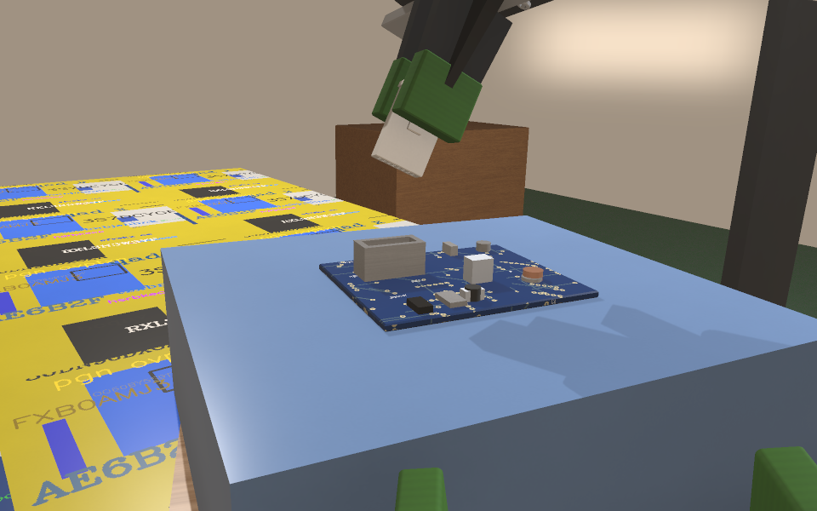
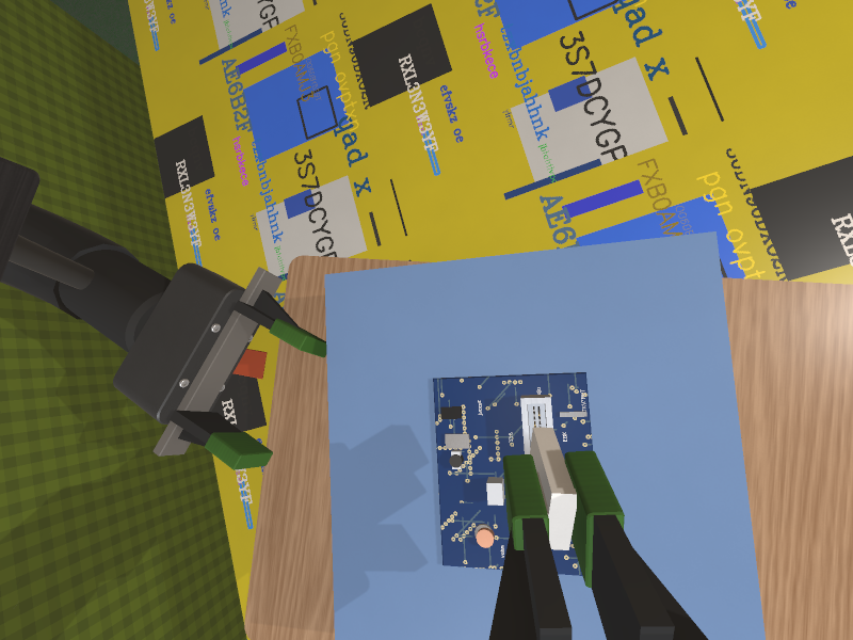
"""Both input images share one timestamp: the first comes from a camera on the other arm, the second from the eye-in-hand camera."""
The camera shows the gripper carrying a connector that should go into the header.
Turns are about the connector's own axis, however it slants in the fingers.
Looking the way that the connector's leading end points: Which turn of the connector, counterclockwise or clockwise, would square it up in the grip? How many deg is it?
7° counterclockwise
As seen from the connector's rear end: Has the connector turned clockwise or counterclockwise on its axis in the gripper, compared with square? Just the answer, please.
Clockwise
